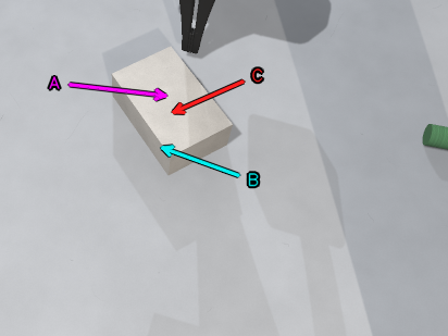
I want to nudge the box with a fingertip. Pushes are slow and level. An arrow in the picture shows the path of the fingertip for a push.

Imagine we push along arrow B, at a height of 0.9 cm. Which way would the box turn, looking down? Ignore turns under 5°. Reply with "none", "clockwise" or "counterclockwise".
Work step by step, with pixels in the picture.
The push goes from (238, 175) to (162, 148).
In the picture, it goes mostly left.
The center of mass is at (169, 109).
The push's line passes below the center of mass.
Pushing left, below the center of mass, turns it clockwise.
Answer: clockwise
